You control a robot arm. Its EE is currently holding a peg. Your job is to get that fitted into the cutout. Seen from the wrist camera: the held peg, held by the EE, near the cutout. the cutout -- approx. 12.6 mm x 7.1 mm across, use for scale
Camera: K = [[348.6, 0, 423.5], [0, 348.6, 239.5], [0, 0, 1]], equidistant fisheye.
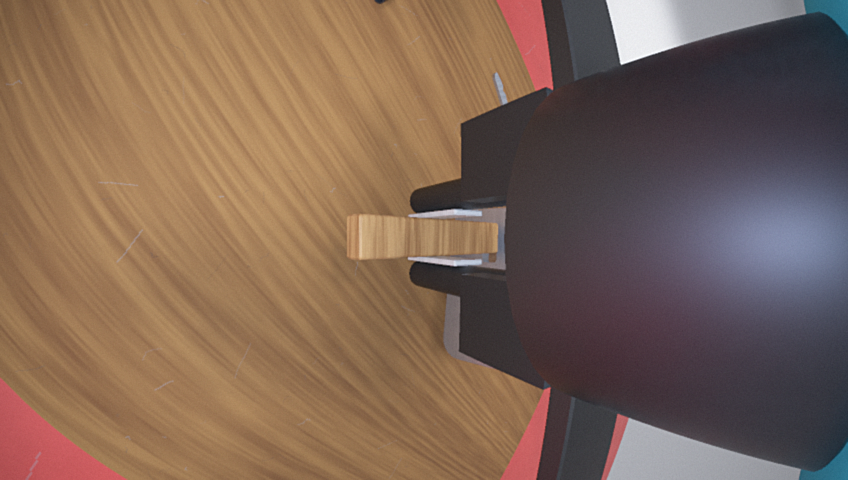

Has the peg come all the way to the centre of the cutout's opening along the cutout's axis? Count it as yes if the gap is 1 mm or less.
No
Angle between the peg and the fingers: 72°
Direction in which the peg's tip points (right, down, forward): [0.68, 0.00, 0.73]
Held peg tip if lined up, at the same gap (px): [484, 246]
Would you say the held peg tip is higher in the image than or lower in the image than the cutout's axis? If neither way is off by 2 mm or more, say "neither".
Higher
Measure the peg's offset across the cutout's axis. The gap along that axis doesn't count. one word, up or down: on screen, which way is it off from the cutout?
up
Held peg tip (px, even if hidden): [491, 237]
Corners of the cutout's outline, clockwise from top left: [484, 233], [498, 233], [496, 262], [482, 261]
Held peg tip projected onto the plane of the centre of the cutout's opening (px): [496, 238]
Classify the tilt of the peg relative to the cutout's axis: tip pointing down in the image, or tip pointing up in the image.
Up
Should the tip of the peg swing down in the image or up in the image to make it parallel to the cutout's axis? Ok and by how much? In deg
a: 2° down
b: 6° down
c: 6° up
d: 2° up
b
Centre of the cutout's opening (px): [490, 247]
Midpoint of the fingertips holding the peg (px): [420, 237]
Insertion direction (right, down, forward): [0.68, 0.10, 0.73]
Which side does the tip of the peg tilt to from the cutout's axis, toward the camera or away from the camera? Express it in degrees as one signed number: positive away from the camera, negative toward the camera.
1
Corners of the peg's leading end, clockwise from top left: [485, 224], [497, 224], [497, 251], [485, 251]
